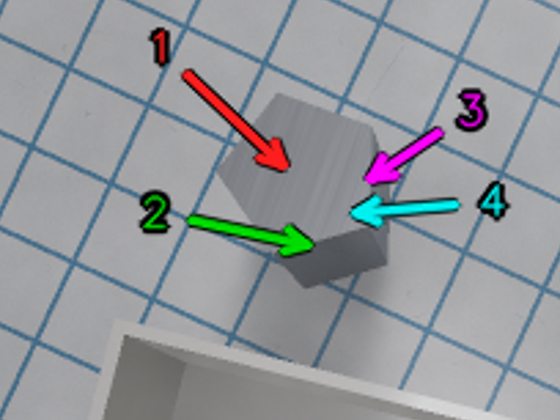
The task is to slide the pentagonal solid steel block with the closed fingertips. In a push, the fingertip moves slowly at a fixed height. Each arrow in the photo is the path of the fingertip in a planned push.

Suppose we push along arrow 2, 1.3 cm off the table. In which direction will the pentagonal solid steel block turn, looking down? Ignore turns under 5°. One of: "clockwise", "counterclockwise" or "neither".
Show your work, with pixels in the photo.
The push goes from [191, 220] to [307, 245].
In the photo, it goes mostly right.
The center of mass is at [316, 198]. Projected to the push's height, it's at [321, 207].
The push's line passes below the center of mass.
Pushing right, below the center of mass, turns it counterclockwise.
Answer: counterclockwise
